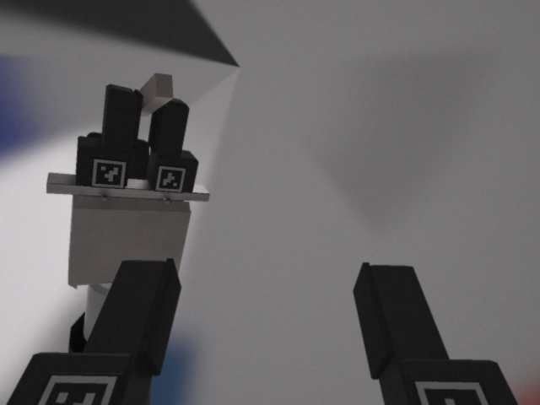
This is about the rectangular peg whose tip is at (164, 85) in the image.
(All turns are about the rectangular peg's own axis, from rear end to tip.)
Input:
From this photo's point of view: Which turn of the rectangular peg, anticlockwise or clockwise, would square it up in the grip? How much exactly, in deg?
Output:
Clockwise, 7°
